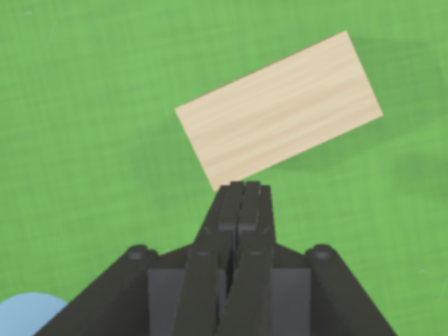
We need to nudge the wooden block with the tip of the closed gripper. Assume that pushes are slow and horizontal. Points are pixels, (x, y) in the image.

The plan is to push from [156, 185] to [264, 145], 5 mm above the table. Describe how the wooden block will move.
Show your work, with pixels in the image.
In the image, it goes mostly right.
The center of mass is at [279, 105]. Projected to the push's height, it's at [278, 101].
The push's line passes below the center of mass.
Pushing right, below the center of mass, turns it counterclockwise.
Answer: It slides, and turns counterclockwise by about 30° (seen from above).
